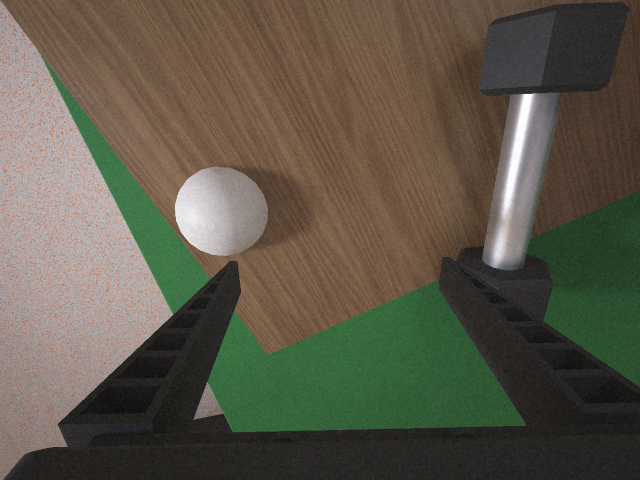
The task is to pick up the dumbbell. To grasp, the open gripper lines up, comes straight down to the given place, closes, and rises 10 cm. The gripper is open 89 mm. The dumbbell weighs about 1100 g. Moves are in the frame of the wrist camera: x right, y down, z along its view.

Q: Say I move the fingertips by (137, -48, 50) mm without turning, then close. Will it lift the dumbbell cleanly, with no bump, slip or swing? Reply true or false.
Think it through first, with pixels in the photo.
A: Open fingertips: (489, 186) and (638, 184)
Their height above the table: 27 mm
Way in: clear.
The fingers overlap it by 12 mm from their tips.
Width at the pads: 23 mm
Once gripped, the pads press on it head-on.
Weight: about 1100 g
Center of mass: (517, 186), 0 mm horizontally from the middle of where it's gripped
The pads can hold that.
Answer: true
